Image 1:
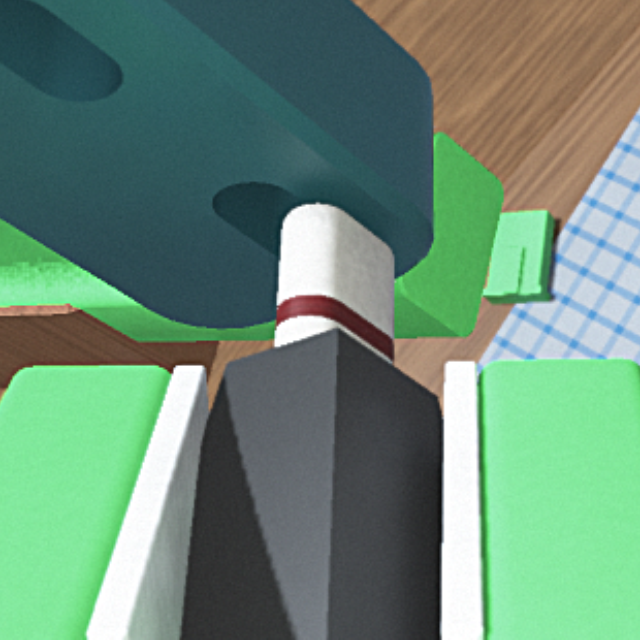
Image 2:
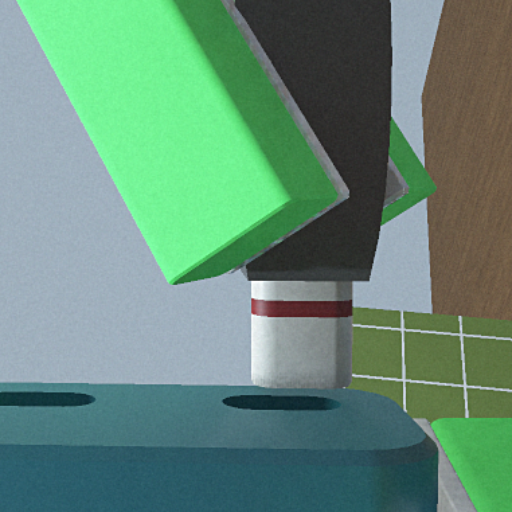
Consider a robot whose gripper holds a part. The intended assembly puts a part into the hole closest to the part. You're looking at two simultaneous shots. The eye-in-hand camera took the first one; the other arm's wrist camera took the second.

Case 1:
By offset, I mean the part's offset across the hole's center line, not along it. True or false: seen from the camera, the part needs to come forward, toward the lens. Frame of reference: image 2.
True

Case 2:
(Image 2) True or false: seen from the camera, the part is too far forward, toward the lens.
False

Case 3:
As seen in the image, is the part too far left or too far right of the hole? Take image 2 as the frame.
Too far right

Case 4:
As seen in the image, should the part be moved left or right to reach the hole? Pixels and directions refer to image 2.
Left
